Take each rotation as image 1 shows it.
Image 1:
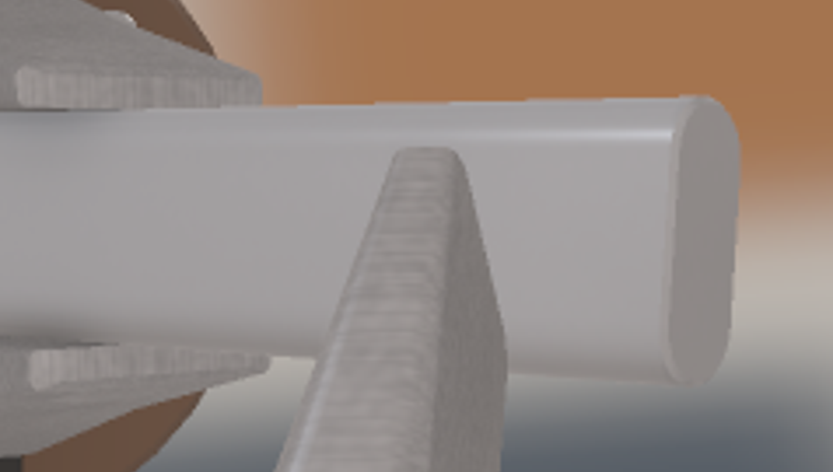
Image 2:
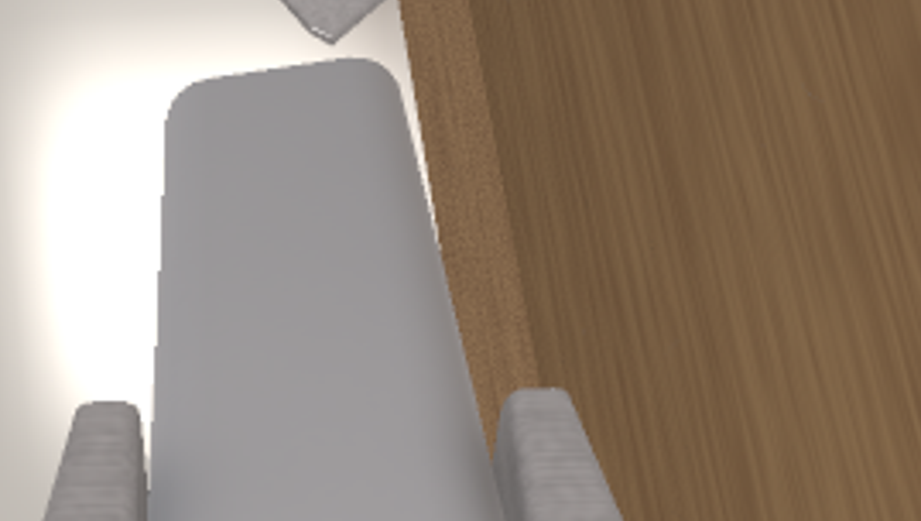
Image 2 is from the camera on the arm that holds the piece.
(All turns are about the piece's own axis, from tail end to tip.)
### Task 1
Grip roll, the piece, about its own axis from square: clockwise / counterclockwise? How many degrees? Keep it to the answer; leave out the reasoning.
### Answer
Clockwise, 7°
